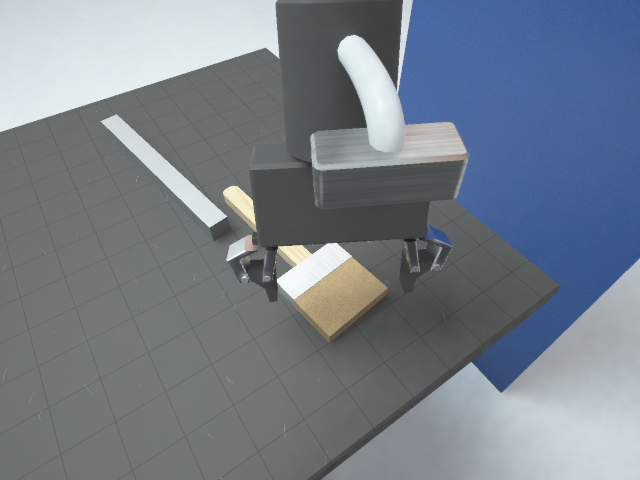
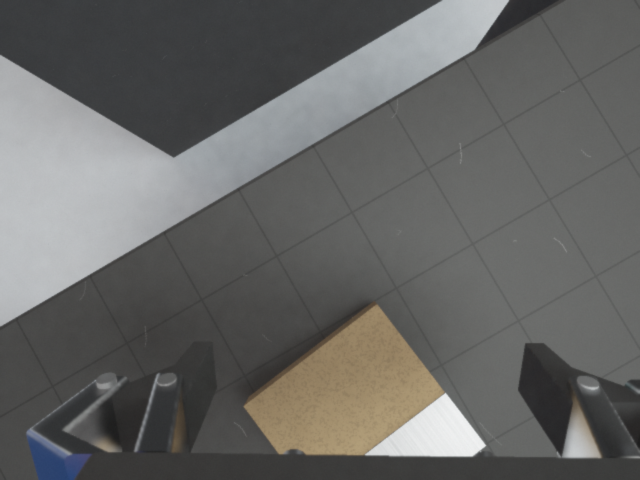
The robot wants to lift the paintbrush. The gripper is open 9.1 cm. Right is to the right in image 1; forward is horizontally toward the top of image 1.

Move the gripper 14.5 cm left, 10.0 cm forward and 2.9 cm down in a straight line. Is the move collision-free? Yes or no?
Yes
